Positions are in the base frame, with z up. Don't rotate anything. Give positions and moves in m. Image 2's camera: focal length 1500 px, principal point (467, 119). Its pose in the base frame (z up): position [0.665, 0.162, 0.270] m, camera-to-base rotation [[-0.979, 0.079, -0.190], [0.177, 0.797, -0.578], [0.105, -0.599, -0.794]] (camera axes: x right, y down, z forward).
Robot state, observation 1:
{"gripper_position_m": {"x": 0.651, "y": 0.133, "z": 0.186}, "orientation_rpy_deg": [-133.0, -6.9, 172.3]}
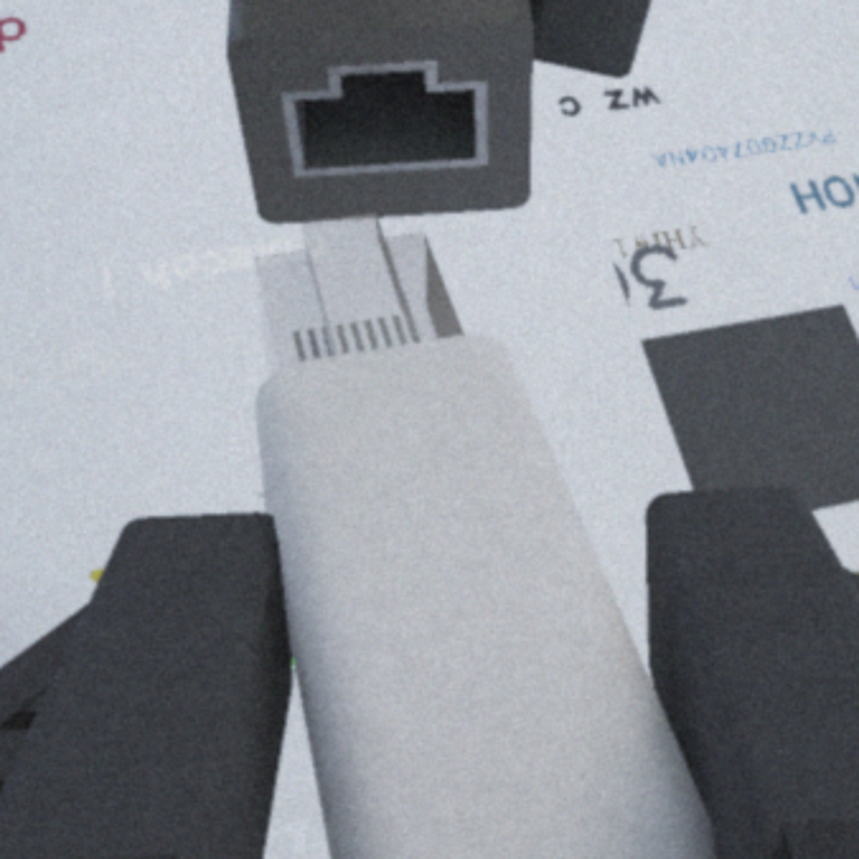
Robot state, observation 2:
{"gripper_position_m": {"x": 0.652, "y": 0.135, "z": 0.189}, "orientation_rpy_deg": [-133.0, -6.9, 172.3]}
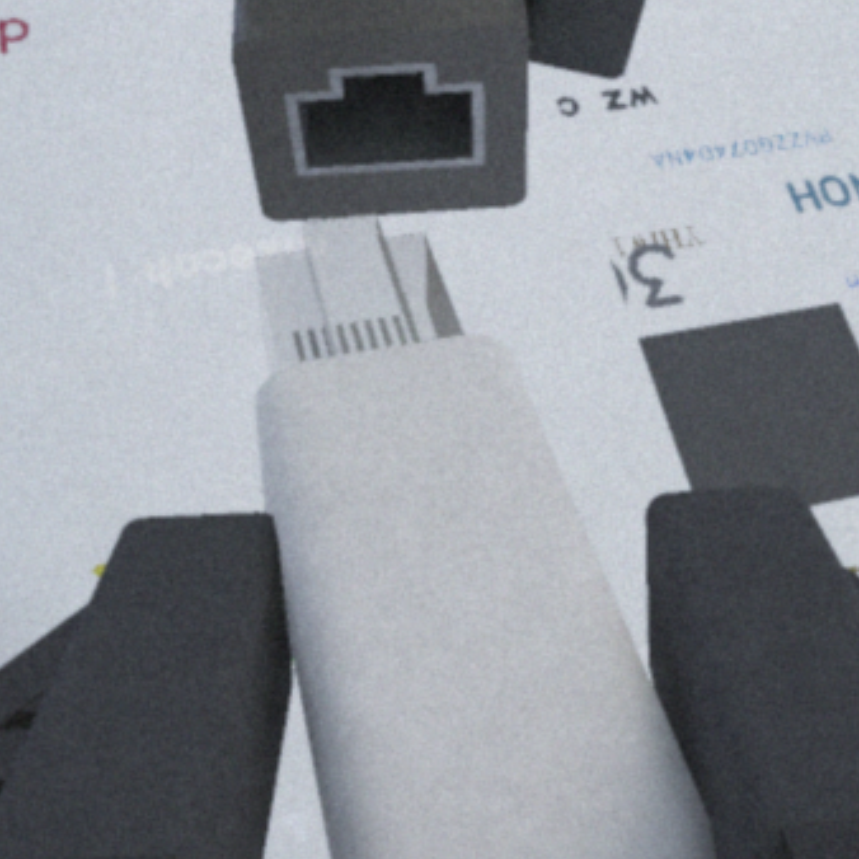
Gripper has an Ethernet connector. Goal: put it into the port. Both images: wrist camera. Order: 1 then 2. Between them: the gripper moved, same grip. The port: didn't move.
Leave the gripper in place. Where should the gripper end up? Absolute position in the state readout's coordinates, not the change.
{"x": 0.652, "y": 0.135, "z": 0.189}
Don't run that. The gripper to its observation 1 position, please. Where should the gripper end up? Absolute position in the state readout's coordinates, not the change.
{"x": 0.651, "y": 0.133, "z": 0.186}
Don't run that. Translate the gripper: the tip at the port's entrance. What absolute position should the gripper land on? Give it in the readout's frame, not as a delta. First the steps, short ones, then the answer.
Now at {"x": 0.652, "y": 0.135, "z": 0.189}
Move by {"x": -0.005, "y": -0.011, "z": 0.003}
x: 0.652 - 0.005 = 0.647
y: 0.135 - 0.011 = 0.124
z: 0.189 + 0.003 = 0.192
Answer: {"x": 0.647, "y": 0.124, "z": 0.192}
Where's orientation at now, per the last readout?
[-133.0, -6.9, 172.3]
